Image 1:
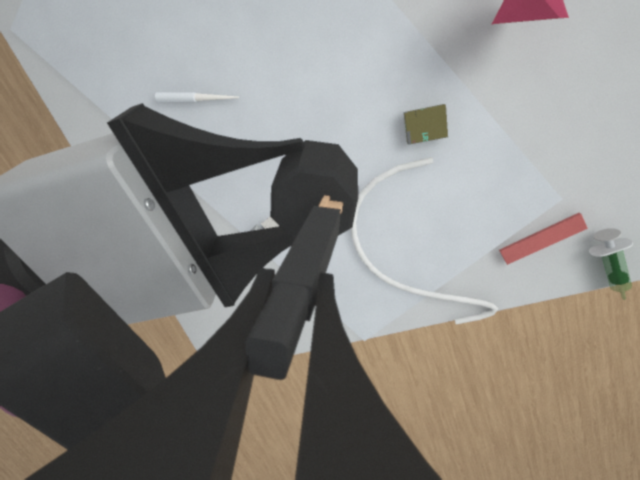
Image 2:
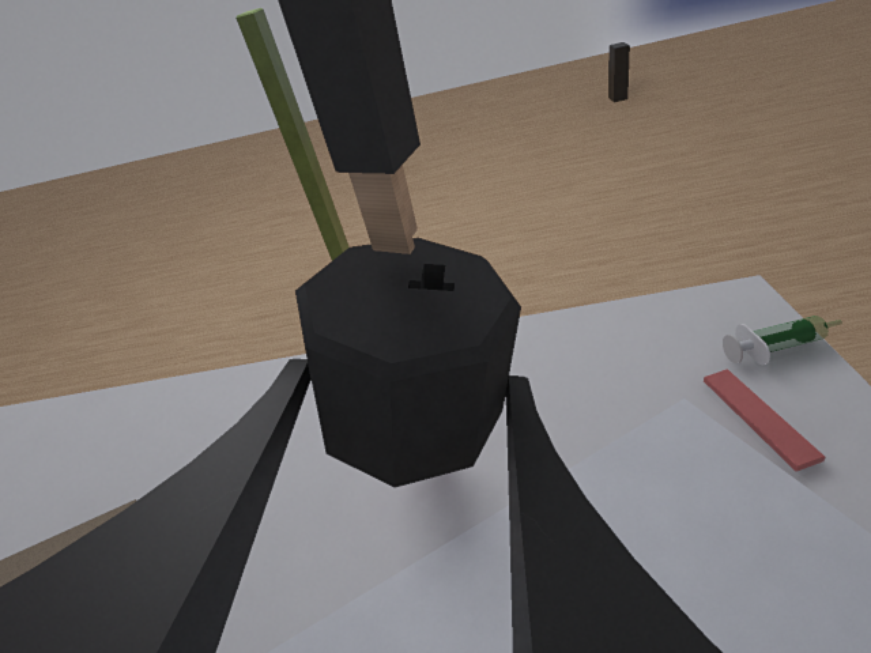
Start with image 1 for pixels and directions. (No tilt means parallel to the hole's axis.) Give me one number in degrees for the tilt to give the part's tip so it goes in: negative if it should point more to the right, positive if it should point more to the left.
+7°
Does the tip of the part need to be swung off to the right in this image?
No.
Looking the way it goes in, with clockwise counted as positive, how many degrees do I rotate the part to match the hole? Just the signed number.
-19
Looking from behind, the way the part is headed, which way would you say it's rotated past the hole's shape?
Clockwise.
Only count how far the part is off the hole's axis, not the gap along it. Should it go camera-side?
No.
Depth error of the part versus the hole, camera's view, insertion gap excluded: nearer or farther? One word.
nearer
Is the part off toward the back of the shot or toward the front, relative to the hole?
Toward the front
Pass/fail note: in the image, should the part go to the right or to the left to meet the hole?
To the left
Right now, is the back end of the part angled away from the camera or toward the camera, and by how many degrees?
Toward the camera, 10 degrees
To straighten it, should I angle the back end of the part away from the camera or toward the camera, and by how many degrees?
Away from the camera, 10 degrees
